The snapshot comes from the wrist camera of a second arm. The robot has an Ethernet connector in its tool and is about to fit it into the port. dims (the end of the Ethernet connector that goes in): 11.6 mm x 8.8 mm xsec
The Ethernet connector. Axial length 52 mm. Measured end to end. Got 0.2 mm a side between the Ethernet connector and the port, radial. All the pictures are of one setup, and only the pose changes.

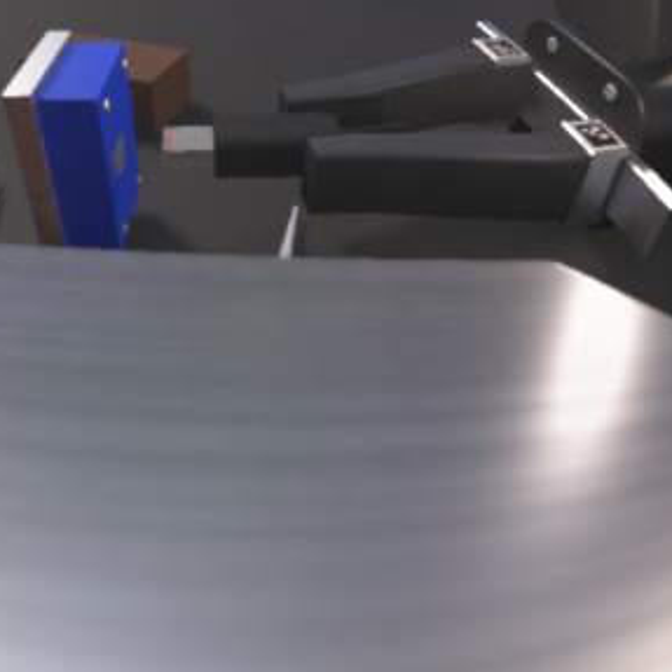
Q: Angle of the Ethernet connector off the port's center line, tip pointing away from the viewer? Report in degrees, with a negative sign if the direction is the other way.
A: -6

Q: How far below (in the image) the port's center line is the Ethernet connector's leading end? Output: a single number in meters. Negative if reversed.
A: -0.002

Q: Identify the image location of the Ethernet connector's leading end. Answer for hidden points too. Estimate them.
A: (163, 147)

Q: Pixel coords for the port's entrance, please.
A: (119, 153)

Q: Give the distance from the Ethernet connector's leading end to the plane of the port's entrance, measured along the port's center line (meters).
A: 0.013 m

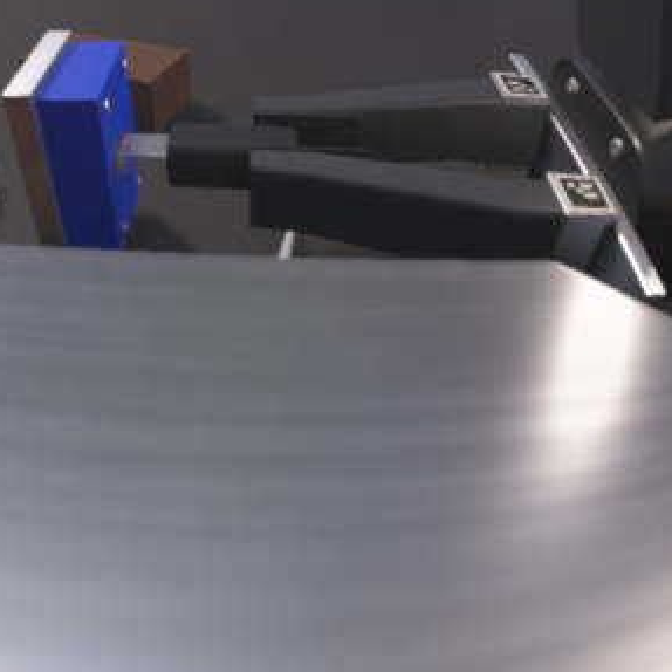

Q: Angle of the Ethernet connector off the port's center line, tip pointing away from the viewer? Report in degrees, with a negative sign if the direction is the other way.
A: 0

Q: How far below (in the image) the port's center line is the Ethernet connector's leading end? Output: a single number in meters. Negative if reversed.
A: 0.000

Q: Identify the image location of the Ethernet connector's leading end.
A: (121, 153)

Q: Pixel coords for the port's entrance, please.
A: (119, 153)

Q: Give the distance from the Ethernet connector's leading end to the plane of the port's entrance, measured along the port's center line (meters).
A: 0.001 m

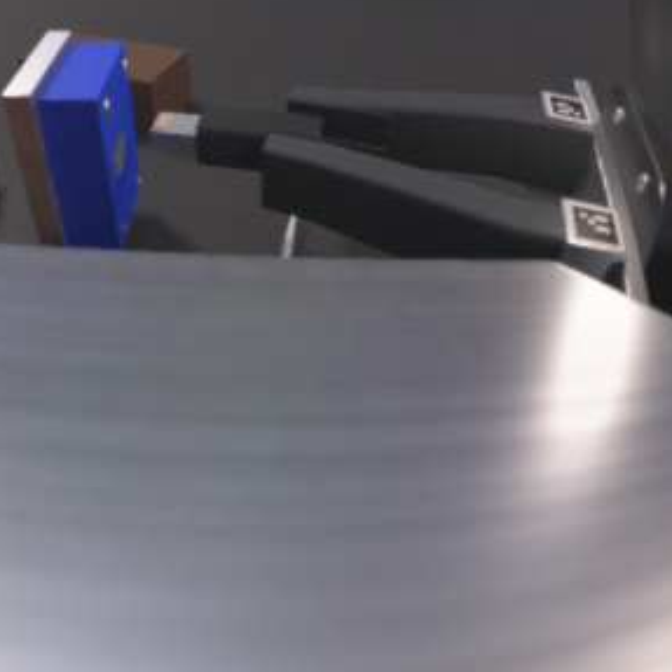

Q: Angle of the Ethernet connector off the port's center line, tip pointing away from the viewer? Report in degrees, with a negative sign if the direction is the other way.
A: 7

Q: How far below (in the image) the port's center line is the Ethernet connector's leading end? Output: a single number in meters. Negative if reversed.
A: -0.007

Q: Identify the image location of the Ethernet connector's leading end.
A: (156, 129)

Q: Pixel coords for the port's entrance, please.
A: (119, 153)

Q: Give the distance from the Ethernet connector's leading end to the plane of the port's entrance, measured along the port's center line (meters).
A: 0.009 m

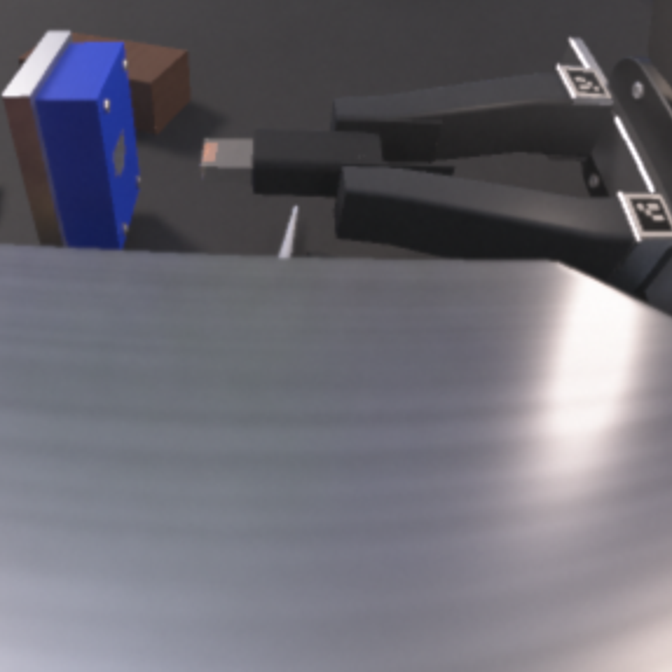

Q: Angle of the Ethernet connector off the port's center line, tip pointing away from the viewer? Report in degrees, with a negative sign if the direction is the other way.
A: 3

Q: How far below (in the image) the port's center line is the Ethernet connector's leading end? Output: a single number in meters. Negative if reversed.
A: 0.001

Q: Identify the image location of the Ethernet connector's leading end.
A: (203, 160)

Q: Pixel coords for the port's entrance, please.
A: (119, 153)

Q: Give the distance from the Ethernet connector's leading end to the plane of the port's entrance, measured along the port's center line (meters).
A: 0.026 m

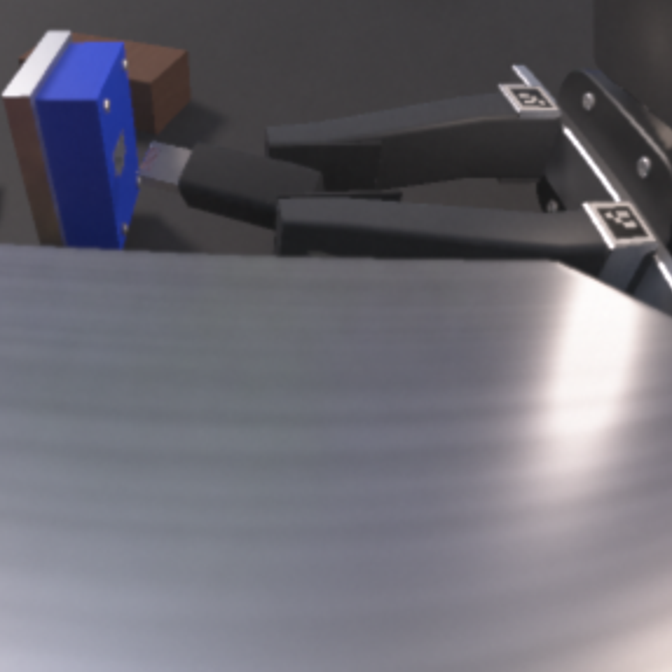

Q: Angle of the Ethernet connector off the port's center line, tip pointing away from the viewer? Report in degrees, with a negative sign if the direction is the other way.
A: 17

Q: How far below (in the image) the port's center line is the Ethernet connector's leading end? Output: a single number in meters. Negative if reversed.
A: 0.003

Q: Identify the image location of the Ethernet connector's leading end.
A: (147, 163)

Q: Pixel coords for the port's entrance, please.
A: (119, 153)

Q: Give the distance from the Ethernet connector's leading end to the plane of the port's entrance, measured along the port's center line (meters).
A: 0.009 m

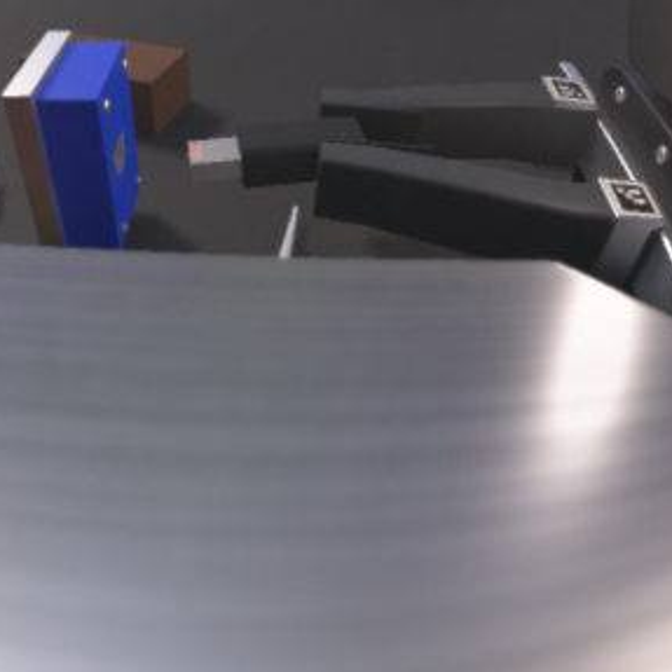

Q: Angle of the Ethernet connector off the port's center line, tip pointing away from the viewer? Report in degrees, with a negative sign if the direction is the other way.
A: -8

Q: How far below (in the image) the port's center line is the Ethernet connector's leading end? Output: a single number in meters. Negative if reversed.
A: 0.002

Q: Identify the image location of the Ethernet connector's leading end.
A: (189, 161)

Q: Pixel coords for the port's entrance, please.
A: (119, 153)

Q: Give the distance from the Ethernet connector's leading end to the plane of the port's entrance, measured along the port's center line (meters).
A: 0.021 m

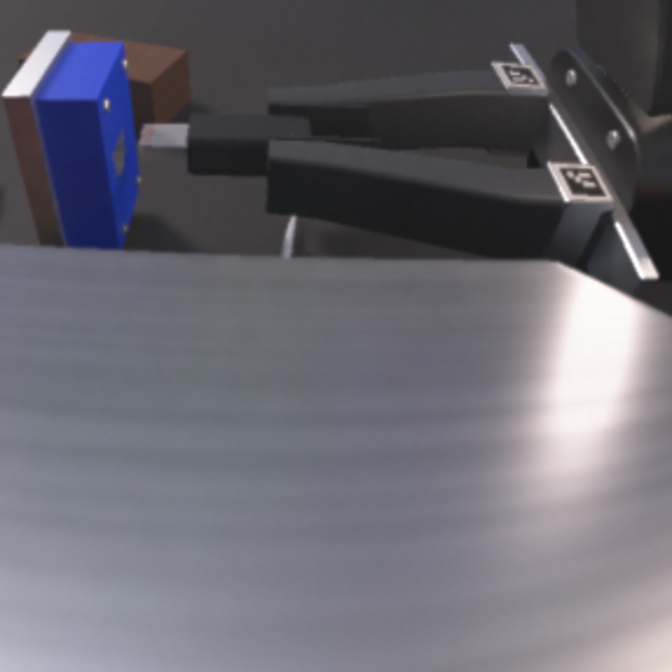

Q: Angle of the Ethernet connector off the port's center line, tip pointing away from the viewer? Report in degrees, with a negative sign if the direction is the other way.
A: -1

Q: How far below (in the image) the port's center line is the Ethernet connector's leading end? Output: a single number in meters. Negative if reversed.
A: -0.003

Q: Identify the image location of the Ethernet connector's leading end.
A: (141, 142)

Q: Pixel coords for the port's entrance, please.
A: (119, 153)

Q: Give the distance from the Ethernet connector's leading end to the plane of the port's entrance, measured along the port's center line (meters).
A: 0.005 m
